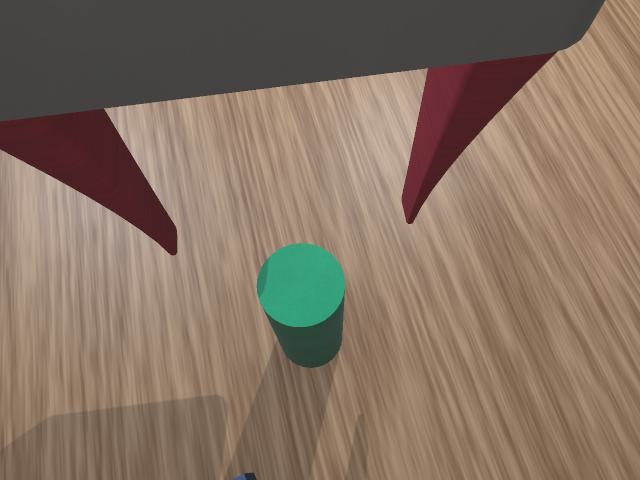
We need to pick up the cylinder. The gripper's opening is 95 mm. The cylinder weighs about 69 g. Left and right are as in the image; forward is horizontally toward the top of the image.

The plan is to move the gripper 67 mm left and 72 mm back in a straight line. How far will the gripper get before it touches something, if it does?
About 39 mm
